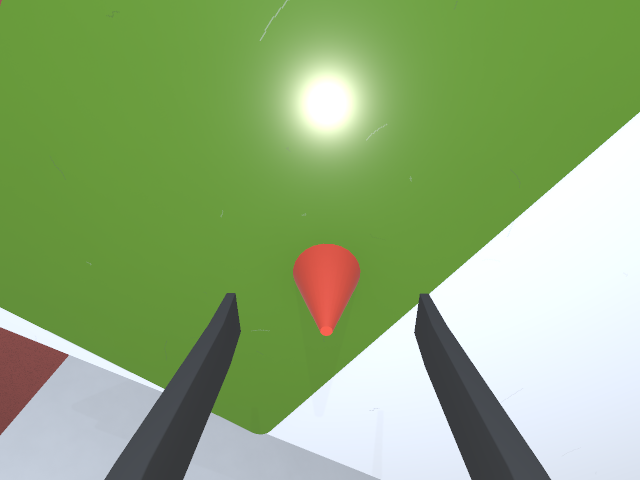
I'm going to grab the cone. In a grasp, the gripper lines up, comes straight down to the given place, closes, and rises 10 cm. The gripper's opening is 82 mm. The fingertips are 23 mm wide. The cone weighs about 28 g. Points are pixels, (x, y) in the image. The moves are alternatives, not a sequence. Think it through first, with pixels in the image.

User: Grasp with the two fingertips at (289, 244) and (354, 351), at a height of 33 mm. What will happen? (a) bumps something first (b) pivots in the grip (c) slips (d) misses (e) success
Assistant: Way in: clear.
The fingers overlap it by 21 mm from their tips.
Width at the pads: 20 mm
Once gripped, the pads press on it about 20° from head-on.
Weight: about 28 g
Center of mass: (326, 287), 0 mm horizontally from the middle of where it's gripped
The pads can hold that.
Answer: e

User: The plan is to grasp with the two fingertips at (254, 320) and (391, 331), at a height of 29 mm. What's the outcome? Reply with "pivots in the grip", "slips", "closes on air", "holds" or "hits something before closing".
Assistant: Way in: clear.
The fingers overlap it by 13 mm from their tips.
They meet a corner or a slope.
That's too steep for friction to hold.
Answer: slips
